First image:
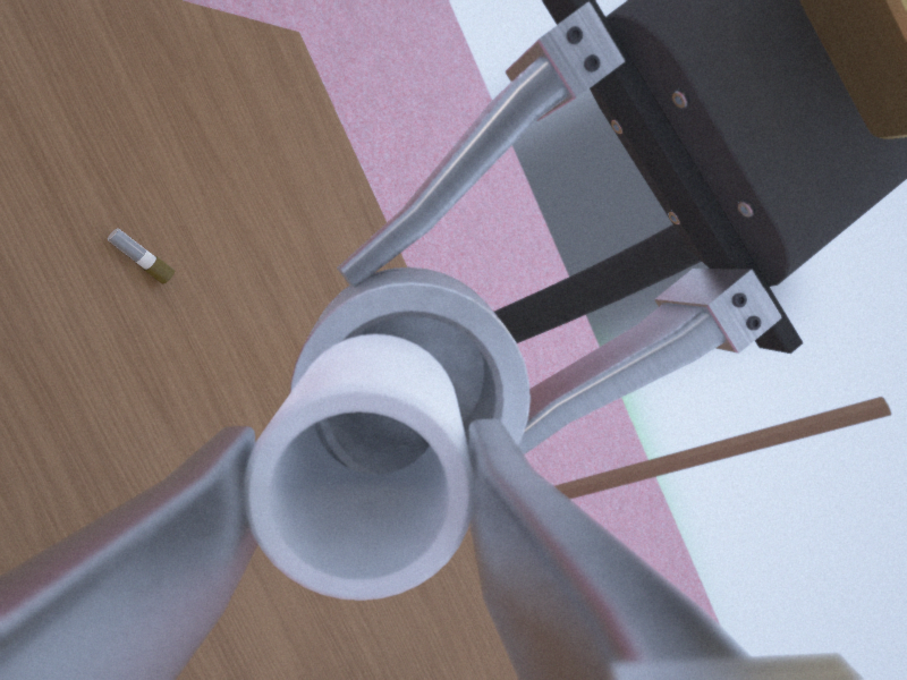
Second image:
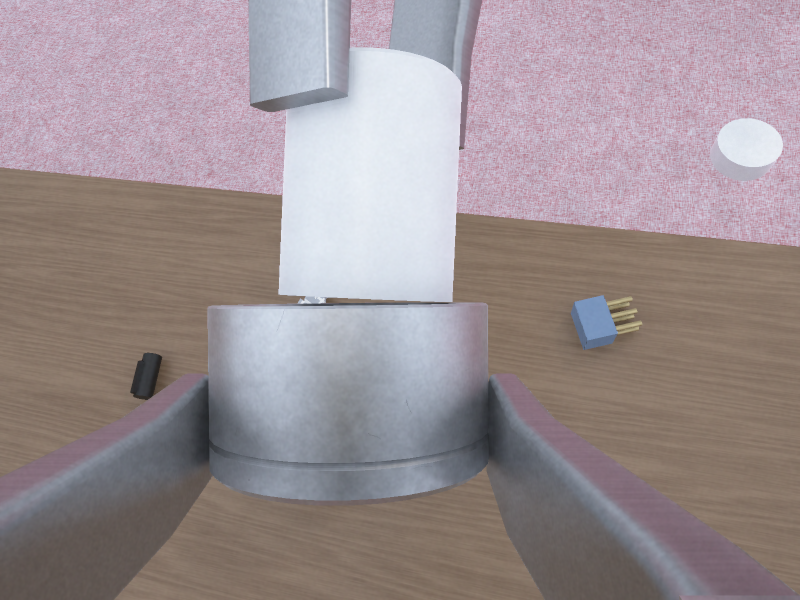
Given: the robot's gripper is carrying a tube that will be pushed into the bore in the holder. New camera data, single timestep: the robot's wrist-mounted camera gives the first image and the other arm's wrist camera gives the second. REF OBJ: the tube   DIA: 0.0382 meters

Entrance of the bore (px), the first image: (411, 402)
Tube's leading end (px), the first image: (376, 414)
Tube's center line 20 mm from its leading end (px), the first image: (371, 442)
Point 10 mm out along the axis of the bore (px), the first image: (412, 416)
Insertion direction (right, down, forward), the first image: [-0.08, -0.22, 0.97]
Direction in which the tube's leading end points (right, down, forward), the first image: [-0.05, -0.17, 0.98]
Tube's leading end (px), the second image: (366, 298)
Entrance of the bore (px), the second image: (350, 304)
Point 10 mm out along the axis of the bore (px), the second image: (349, 256)
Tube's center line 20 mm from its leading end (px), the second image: (370, 208)
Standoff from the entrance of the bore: 1.2 mm
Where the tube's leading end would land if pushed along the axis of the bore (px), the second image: (366, 303)
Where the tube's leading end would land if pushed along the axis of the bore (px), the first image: (376, 413)
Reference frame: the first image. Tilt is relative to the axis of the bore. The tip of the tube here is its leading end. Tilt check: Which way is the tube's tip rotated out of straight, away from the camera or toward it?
The tip is rotated 3° away from the camera.
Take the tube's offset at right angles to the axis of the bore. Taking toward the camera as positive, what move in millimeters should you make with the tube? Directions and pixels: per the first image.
2.6 mm
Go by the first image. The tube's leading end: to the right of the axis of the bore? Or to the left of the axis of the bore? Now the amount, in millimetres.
Left, 8.2 mm
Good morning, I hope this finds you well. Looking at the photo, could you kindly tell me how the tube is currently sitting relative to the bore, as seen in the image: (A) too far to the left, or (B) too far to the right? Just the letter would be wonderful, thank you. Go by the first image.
A
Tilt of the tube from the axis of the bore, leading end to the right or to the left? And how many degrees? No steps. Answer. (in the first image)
Right, 2°
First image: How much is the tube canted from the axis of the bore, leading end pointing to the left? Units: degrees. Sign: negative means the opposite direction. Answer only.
-2
